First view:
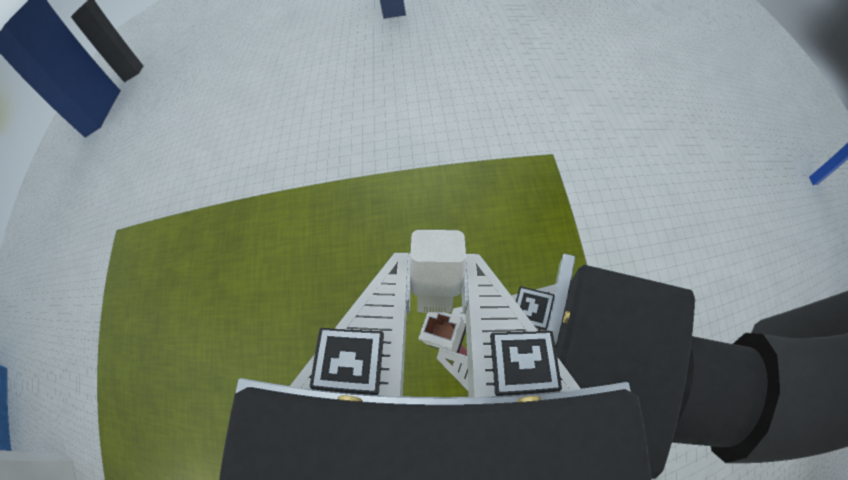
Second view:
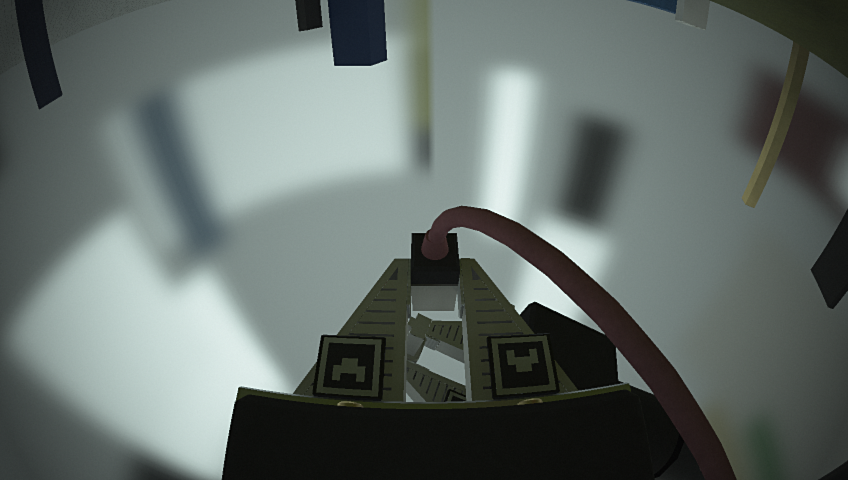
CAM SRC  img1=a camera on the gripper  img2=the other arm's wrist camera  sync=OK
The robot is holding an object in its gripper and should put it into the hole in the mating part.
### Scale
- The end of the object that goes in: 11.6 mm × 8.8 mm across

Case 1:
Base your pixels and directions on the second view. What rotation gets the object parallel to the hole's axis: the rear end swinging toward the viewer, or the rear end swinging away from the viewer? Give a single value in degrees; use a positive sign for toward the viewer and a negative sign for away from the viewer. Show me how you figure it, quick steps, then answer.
Tip at [421, 325]
20 mm back along its center line: [407, 348]
If it were straight, that would be at [421, 344]
The difference has a component of 5.1 px toward the viewer
At about 1.99 px/mm, that's 5.1 / 1.99 = 2.6 mm
Its rear end leans asin(2.6 / 20) = 7° that way, so its tip points away from the viewer
Final answer: -7
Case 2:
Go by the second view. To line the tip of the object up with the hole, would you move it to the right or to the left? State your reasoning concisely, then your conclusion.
Tip at [421, 325], hole at [433, 293]
Gap along the axis ≈ 24.0 mm
Pushed straight in, it lands at [420, 295]
Its miss has a component of 12.4 px to the left
Scale that way ≈ 2.86 px/mm
Offset = 12.4 / 2.86 = 4.3 mm
Final answer: right
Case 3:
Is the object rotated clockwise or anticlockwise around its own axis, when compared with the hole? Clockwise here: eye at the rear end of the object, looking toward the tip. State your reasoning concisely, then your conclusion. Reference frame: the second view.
Across its tip, its midline runs from [411, 321] to [430, 330]
Matched to the hole, that would run from [410, 324] to [431, 327]
So it's rolled about 20° anticlockwise
Final answer: anticlockwise
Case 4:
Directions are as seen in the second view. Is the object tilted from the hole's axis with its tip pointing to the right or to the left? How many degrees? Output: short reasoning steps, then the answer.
Tip at [421, 325]
20 mm back along its center line: [407, 348]
If it were straight, that would be at [421, 344]
The difference has a component of 13.3 px to the left
At about 2.19 px/mm, that's 13.3 / 2.19 = 6.1 mm
Its rear end leans asin(6.1 / 20) = 18° that way, so its tip points to the right
Final answer: right, 18°
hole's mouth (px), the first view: [439, 328]
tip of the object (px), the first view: [434, 304]
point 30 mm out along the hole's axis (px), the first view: [424, 311]
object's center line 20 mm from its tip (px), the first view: [436, 272]
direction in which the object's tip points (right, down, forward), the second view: [0.31, -0.71, -0.63]
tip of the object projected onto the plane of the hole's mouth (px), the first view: [445, 319]
